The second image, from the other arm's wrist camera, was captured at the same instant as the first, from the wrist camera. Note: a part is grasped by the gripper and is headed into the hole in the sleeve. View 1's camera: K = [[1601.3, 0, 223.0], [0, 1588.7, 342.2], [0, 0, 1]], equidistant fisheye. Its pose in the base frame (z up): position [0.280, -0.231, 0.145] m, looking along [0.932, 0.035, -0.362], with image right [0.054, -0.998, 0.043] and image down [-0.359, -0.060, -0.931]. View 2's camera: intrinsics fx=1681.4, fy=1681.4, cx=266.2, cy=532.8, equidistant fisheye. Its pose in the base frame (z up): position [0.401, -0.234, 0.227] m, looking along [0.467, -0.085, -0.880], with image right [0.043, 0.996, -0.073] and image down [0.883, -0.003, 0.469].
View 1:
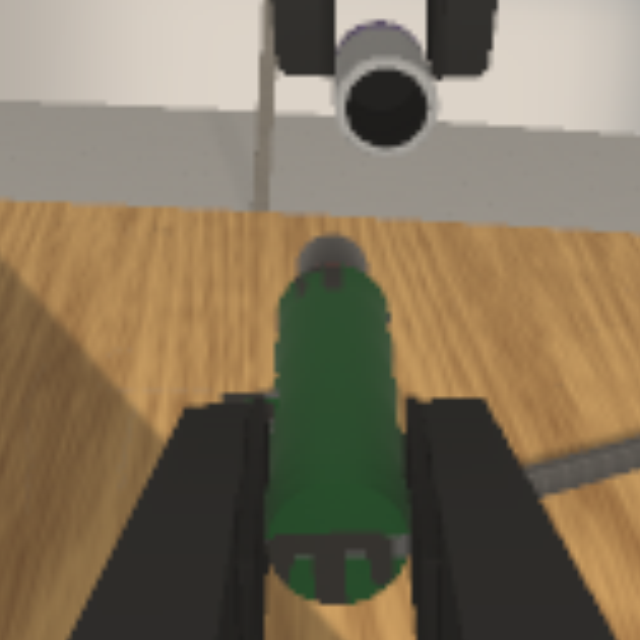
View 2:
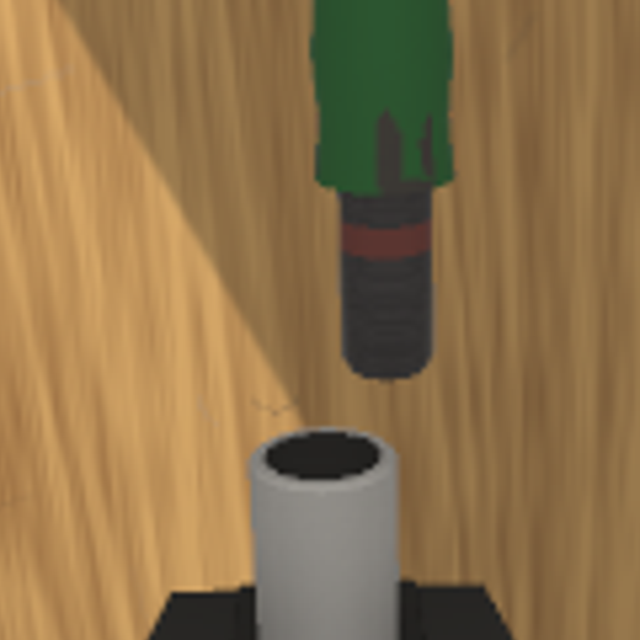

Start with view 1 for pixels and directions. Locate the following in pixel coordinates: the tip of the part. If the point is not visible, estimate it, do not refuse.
[331, 263]
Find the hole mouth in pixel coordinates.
[386, 108]
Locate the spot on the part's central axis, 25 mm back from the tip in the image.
[333, 343]
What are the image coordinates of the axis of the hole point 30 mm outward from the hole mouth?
[399, 181]
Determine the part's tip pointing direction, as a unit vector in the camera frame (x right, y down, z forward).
[0.05, -0.38, 0.92]
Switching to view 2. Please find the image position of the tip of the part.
[387, 366]
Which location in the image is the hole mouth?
[323, 455]
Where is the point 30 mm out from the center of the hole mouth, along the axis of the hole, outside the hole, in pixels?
[311, 86]
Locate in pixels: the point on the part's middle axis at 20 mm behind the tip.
[384, 151]
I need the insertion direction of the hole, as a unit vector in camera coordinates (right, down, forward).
[0.04, 0.89, 0.45]
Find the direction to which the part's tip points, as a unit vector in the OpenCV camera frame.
[0.04, 0.89, 0.45]
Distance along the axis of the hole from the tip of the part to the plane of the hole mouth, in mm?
0.1 mm
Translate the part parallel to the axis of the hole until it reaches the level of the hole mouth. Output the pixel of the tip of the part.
[387, 367]
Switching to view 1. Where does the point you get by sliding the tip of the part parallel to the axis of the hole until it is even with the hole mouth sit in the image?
[331, 263]
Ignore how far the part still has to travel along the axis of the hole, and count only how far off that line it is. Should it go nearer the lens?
Yes
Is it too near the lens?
No
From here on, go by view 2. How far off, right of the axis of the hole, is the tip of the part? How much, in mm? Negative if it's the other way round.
5.7
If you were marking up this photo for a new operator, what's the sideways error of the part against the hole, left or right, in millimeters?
Right, 5.7 mm
